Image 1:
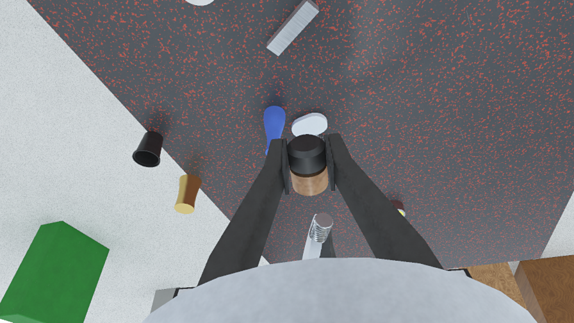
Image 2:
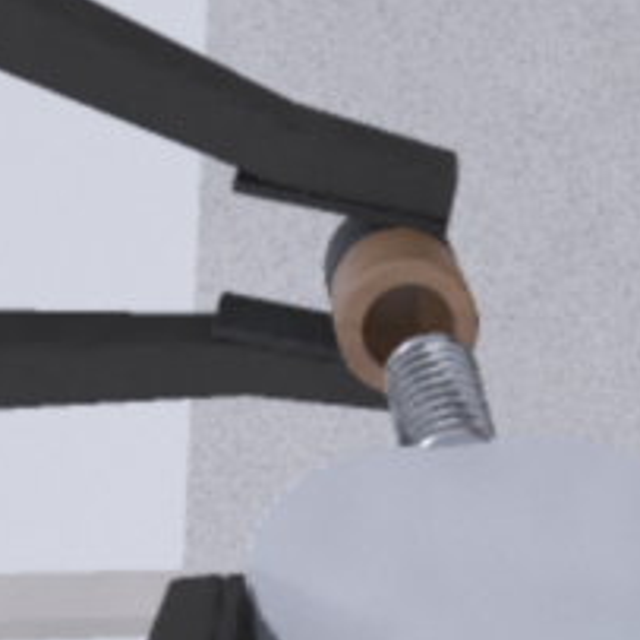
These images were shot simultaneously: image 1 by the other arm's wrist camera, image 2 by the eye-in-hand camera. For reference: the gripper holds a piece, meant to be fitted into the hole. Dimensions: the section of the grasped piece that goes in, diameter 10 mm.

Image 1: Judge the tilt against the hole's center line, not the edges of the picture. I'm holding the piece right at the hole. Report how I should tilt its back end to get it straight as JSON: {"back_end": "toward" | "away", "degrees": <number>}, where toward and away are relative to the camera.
{"back_end": "toward", "degrees": 6}
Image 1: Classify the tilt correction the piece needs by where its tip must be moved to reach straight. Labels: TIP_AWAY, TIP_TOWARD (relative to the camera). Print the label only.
TIP_AWAY
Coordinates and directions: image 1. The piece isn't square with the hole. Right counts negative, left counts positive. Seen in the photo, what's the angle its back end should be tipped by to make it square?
-17°
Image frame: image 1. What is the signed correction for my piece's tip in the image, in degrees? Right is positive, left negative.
-17°
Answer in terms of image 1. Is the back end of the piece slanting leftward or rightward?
It slants leftward.
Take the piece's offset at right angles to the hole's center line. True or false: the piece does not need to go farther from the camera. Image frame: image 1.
False
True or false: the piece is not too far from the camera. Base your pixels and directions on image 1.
True
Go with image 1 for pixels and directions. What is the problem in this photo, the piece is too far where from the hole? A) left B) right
B
